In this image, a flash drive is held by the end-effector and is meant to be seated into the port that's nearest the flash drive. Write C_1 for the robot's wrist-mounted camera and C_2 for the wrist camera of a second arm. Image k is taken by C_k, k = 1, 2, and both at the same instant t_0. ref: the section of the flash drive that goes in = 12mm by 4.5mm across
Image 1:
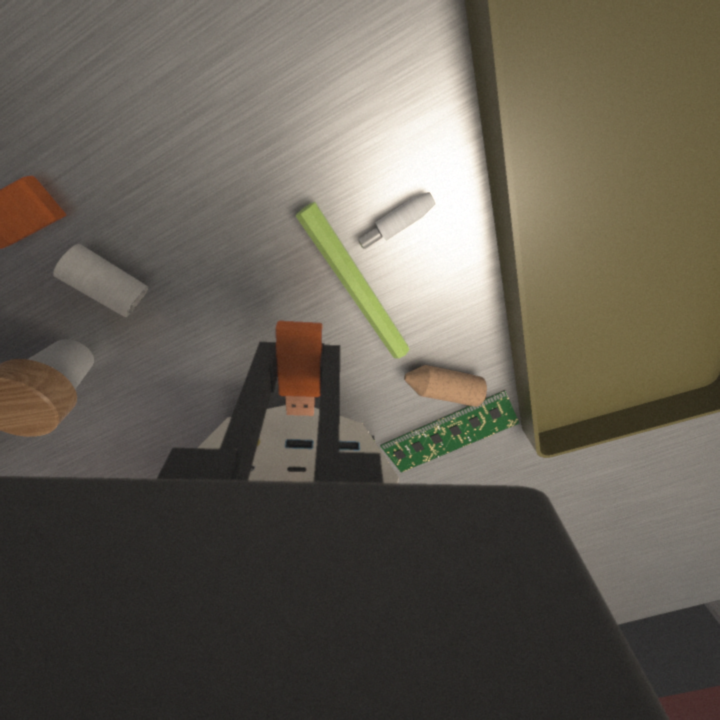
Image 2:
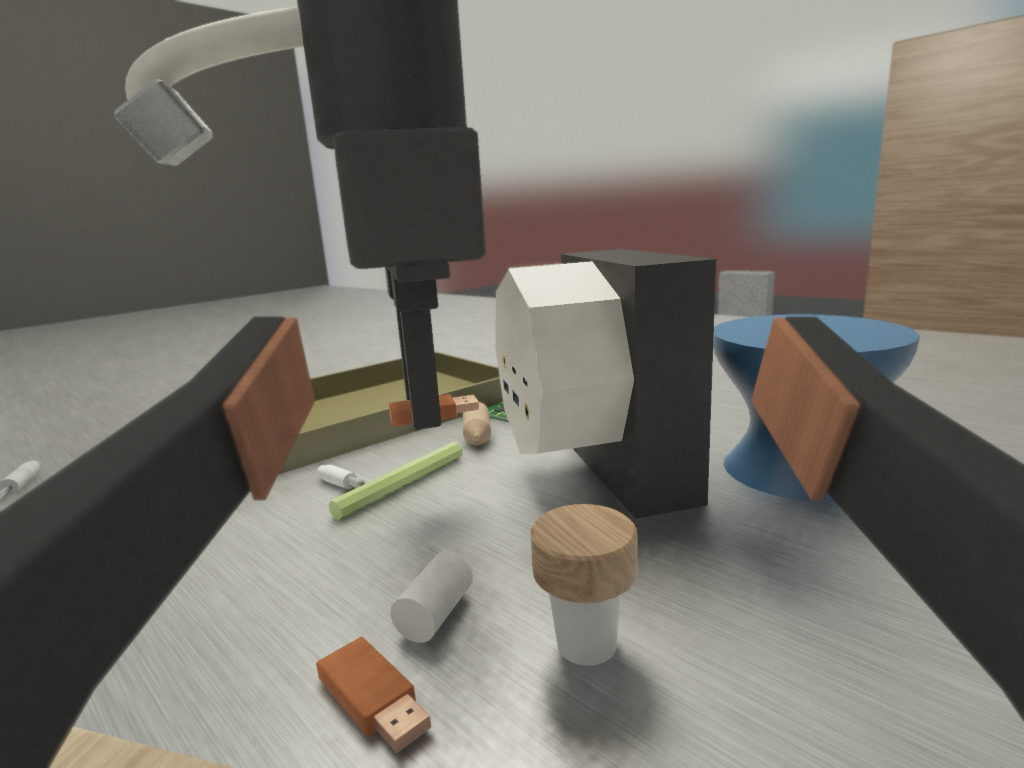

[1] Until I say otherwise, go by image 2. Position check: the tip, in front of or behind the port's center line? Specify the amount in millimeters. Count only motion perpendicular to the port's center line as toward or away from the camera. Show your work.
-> Image 2: tip at (476, 402), port at (515, 398)
Image 1: tip at (300, 412), port at (299, 444)
Let g be the gap along the axis, d the offset away from image 2's camera, and s the offset downward in image 2
s ≈ -0.7 mm
In image 2 it looks 20.4 mm out along the axis: 0.98 g + 0.21 d = 20.4
In image 1 it looks 0.0 mm across the axis (right is positive): 0.96 d - 0.26 s = 0.0
Solving: g = 20.9 mm, d = -0.2 mm
So: In front, 0.2 mm
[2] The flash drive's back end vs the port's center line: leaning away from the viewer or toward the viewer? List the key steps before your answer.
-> If it were straight, the flash drive would be seen about 82° from end-on
It's seen about 80° from end-on
Its back end leans 82 - 80 = 2° toward the viewer, so its tip points away from the viewer
So: Toward
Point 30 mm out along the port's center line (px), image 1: (301, 395)
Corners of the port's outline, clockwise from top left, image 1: (286, 439), (312, 440), (312, 448), (285, 447)
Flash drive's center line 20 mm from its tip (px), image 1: (299, 376)
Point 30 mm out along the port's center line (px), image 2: (459, 405)
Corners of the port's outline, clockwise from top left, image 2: (512, 390), (518, 396), (519, 406), (513, 399)
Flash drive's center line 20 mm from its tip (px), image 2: (438, 407)
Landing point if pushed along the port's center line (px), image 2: (515, 397)
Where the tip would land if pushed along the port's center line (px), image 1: (299, 445)
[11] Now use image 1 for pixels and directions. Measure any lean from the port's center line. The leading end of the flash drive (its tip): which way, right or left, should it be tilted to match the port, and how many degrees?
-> Left, 2°
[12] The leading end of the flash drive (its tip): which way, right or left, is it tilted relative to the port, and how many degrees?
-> Right, 2°
